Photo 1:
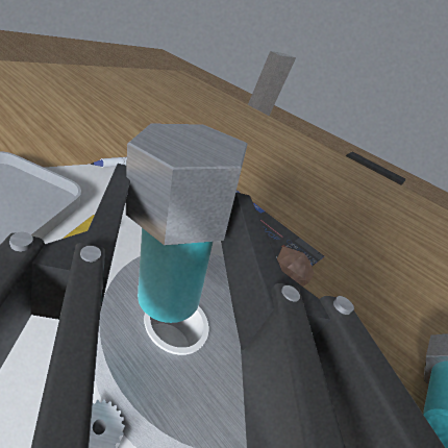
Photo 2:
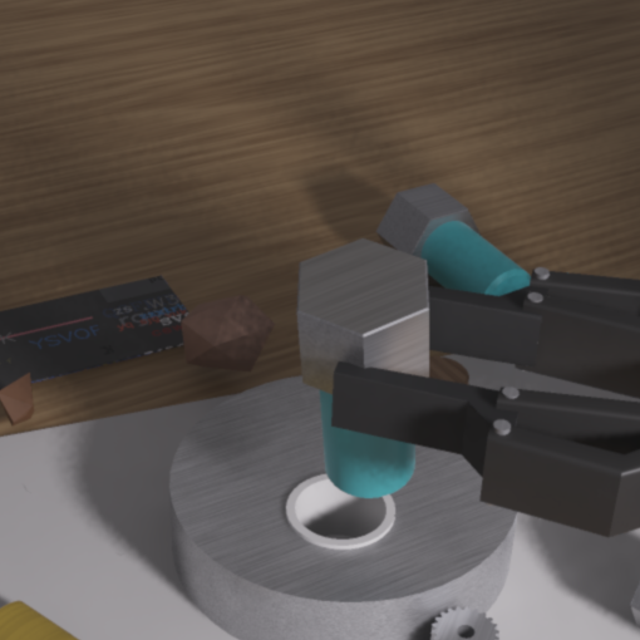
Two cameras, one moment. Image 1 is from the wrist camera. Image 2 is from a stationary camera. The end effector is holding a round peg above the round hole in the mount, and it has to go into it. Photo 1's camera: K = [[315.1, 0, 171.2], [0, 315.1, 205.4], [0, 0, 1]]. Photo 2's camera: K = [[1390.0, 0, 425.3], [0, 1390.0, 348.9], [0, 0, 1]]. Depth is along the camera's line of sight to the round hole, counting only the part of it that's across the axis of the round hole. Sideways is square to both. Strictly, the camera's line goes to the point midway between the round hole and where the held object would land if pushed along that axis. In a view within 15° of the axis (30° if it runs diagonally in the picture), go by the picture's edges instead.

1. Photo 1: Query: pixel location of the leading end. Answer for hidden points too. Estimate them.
(168, 298)
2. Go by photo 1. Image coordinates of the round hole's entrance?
(177, 321)
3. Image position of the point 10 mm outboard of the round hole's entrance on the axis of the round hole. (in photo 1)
(182, 310)
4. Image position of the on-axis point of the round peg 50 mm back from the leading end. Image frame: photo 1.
(180, 211)
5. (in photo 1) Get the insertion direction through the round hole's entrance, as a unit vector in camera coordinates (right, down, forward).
[-0.26, 0.78, 0.56]
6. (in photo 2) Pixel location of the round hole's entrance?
(341, 508)
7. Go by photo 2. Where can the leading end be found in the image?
(370, 467)
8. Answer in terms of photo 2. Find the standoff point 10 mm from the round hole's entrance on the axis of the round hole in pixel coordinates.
(342, 485)
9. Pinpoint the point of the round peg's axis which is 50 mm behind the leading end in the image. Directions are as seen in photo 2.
(365, 355)
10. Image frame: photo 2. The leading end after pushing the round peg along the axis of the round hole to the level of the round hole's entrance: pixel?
(365, 540)
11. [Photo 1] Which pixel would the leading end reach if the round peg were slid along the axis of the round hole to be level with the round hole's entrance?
(152, 336)
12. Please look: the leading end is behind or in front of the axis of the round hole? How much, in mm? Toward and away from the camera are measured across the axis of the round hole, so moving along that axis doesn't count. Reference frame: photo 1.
in front, 16 mm
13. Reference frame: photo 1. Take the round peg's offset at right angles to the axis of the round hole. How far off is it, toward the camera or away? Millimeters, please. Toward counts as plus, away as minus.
+16 mm
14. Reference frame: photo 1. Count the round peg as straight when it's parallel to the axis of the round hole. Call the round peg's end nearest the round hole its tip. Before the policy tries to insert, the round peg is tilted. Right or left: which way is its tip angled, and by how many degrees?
Right, 10 degrees
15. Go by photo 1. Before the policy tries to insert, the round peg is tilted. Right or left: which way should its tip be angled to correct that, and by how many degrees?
Left, 10 degrees
